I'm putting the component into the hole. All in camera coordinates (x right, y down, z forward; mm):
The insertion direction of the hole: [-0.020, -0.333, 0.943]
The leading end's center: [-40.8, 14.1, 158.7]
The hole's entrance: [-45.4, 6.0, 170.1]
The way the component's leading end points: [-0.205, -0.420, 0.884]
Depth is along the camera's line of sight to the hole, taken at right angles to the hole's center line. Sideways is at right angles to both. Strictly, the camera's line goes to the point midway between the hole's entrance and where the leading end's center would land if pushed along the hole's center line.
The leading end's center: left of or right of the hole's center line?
Right

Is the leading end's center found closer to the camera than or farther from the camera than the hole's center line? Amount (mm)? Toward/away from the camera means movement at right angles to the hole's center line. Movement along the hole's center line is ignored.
Farther, 1.0 mm

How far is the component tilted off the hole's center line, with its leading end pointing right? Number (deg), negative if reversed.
-12
